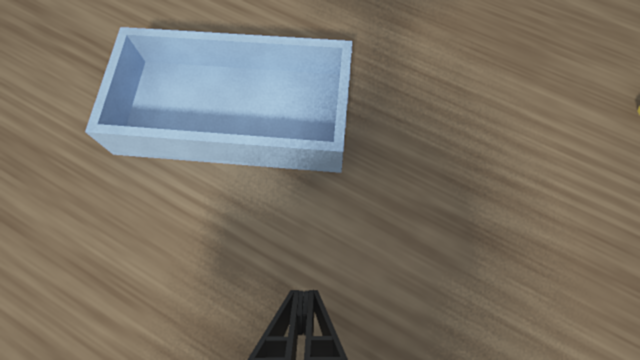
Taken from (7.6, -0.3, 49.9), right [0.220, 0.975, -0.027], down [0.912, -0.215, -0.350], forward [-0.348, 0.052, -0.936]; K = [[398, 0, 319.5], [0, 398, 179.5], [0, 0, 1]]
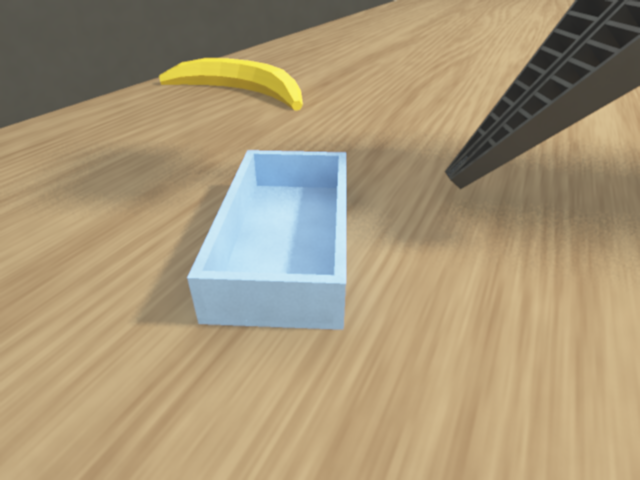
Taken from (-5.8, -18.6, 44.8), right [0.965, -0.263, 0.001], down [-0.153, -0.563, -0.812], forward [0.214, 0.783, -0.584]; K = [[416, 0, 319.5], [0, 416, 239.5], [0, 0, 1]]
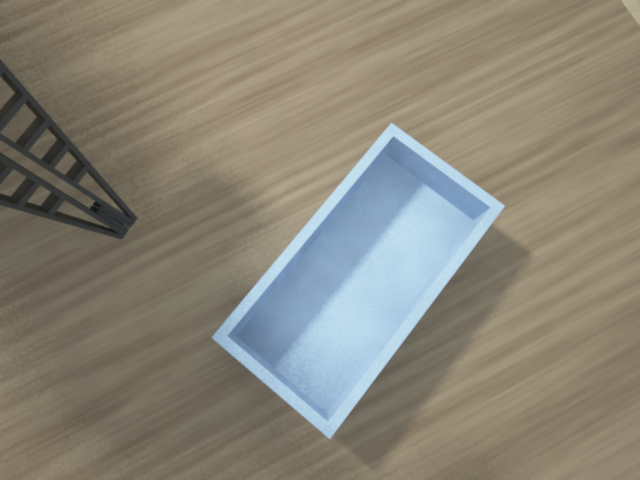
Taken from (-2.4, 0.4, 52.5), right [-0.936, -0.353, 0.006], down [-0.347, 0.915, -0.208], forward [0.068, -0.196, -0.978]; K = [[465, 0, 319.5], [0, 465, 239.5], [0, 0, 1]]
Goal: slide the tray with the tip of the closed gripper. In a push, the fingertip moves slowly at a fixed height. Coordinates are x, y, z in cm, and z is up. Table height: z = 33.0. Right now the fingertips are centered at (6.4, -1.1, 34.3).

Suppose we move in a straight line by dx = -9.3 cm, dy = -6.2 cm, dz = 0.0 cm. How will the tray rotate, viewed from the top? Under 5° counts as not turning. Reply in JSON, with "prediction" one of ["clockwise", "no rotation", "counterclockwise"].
{"prediction": "clockwise"}

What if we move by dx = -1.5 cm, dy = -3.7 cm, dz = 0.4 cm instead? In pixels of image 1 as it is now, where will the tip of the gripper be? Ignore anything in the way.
(199, 281)
